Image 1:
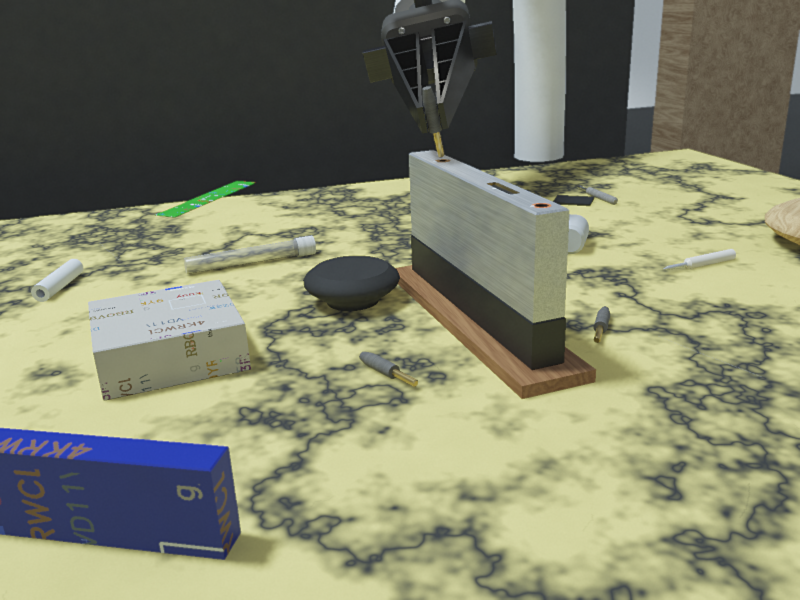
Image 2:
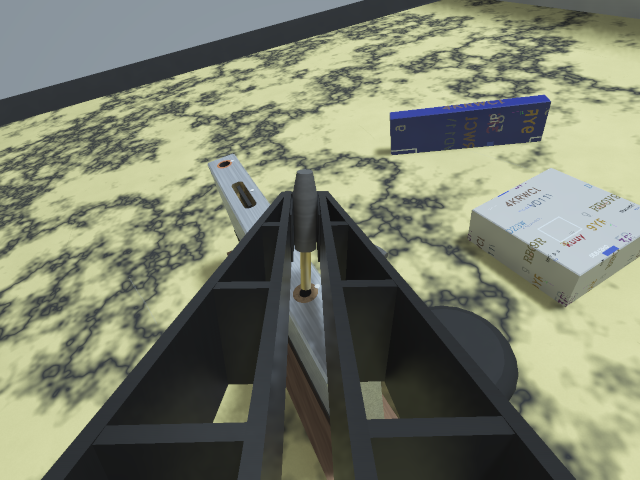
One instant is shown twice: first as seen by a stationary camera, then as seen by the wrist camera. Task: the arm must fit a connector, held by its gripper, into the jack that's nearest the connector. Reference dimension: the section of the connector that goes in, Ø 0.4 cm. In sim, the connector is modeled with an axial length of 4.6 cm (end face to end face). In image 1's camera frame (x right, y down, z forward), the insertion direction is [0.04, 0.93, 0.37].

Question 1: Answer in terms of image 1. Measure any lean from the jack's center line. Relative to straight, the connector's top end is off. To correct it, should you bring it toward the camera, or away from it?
away
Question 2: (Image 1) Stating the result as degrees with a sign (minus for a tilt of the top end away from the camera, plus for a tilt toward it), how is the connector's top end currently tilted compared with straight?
+13°
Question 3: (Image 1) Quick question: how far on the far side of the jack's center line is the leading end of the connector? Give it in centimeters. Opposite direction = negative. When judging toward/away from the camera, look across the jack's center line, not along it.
0.0
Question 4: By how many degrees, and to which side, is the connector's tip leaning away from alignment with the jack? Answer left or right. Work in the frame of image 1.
10 degrees, right
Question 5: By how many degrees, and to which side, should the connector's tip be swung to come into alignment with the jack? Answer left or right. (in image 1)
10 degrees, left
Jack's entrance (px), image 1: [442, 160]
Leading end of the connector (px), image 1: [441, 156]
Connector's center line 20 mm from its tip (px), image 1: [435, 127]
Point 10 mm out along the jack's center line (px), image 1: [442, 145]
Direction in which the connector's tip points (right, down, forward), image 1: [0.22, 0.80, 0.56]
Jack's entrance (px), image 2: [305, 292]
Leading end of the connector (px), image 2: [305, 288]
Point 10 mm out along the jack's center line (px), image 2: [300, 275]
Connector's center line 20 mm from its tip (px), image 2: [305, 242]
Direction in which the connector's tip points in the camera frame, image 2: [0.00, 0.88, 0.47]
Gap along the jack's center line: 0.3 cm
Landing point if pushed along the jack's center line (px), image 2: [307, 292]
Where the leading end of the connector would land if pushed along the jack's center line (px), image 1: [441, 160]
